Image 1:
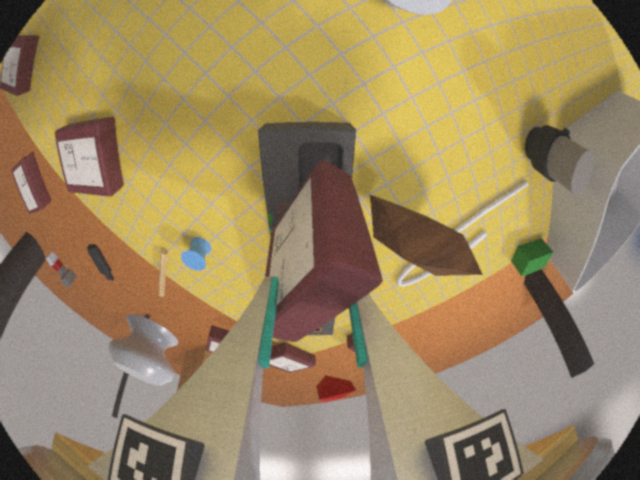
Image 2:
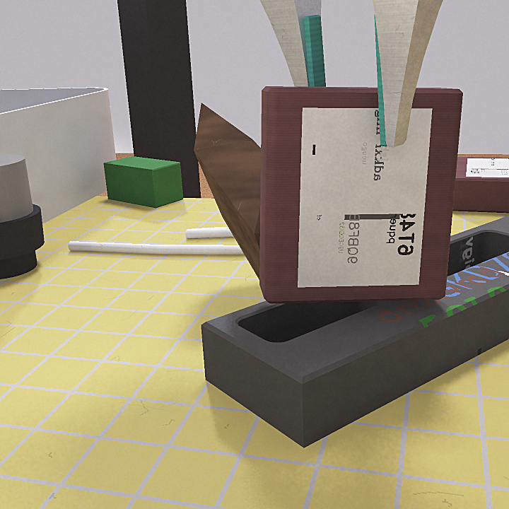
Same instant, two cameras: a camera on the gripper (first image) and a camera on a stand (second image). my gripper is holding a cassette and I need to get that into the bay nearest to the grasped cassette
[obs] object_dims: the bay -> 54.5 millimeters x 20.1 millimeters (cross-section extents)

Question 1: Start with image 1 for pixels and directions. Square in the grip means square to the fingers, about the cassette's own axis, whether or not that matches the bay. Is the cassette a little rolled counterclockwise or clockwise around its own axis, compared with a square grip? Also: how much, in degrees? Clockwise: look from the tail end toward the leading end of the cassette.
clockwise, 32°

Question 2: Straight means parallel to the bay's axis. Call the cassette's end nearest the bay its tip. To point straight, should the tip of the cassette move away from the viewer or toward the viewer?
away

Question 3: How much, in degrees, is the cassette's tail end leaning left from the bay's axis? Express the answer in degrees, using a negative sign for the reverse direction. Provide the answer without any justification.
-1

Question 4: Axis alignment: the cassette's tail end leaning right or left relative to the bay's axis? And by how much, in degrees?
right, 1°

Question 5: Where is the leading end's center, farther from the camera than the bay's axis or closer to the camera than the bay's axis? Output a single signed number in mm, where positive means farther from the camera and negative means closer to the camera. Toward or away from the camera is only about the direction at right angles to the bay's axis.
4

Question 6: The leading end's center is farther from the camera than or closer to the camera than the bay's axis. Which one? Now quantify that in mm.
farther, 4 mm

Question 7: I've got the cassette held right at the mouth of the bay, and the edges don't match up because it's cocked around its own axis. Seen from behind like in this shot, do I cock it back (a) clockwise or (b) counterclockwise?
b
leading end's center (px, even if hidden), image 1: [307, 207]
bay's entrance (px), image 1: [320, 195]
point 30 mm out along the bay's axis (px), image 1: [322, 231]
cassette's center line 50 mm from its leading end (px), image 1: [309, 294]
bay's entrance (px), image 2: [325, 304]
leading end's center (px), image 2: [350, 292]
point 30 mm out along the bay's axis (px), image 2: [324, 207]
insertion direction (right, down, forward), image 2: [0.05, 0.95, 0.32]
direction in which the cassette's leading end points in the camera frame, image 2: [-0.01, 0.97, 0.26]
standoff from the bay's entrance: 5 mm
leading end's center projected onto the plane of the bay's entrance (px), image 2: [350, 306]
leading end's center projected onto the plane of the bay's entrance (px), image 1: [307, 202]
